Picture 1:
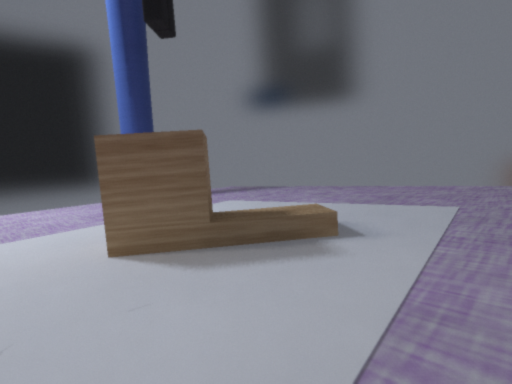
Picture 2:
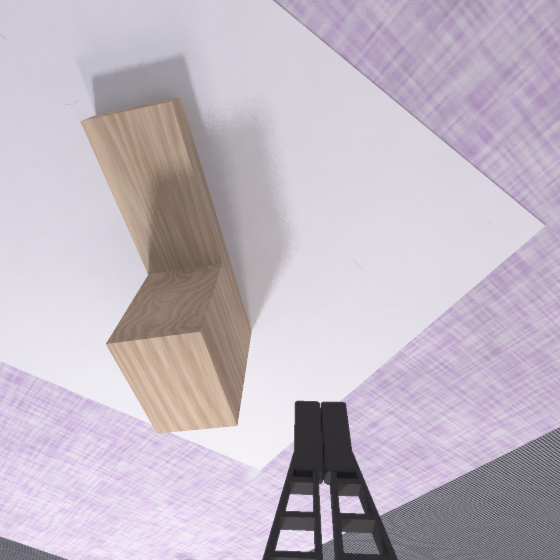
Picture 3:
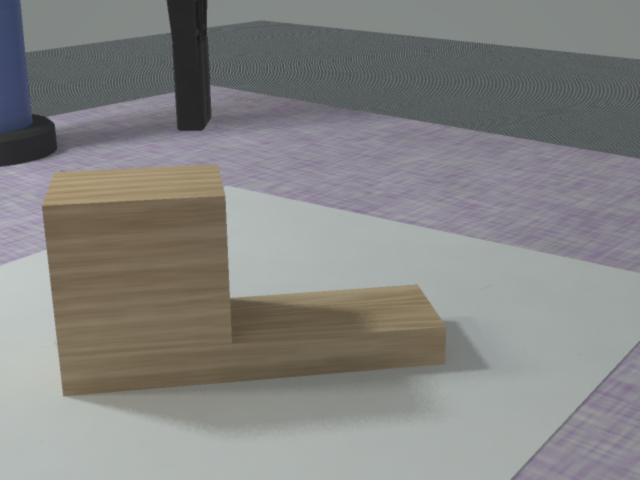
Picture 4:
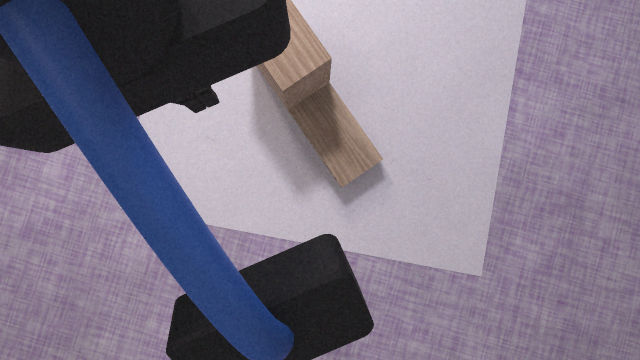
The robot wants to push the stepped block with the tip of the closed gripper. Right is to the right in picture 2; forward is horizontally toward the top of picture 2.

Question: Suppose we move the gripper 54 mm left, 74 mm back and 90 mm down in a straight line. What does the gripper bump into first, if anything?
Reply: The stepped block
